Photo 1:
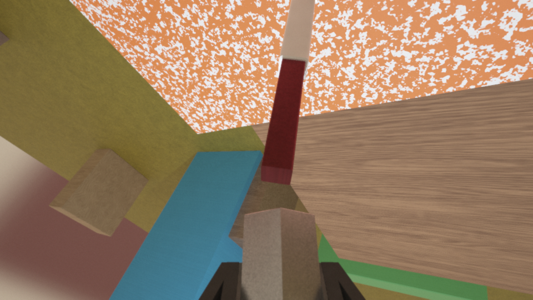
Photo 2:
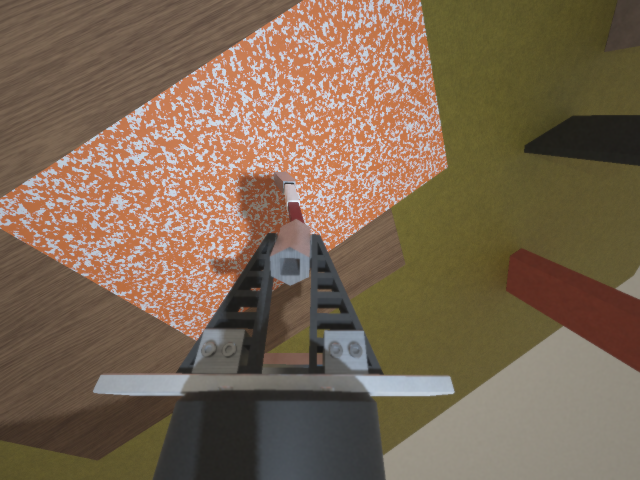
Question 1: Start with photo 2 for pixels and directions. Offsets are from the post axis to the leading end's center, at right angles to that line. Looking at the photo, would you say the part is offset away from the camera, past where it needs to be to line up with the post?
No
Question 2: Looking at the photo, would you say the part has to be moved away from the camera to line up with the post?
Yes
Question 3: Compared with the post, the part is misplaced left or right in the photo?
Left
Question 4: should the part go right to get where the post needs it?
yes
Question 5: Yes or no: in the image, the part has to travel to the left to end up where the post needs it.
No
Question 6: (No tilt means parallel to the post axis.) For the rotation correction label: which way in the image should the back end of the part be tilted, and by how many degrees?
Right, 8°
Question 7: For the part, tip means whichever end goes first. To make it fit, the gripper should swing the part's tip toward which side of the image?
Left
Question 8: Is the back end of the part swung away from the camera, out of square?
No
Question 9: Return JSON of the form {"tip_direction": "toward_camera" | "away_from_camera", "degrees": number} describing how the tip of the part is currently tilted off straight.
{"tip_direction": "away_from_camera", "degrees": 5}
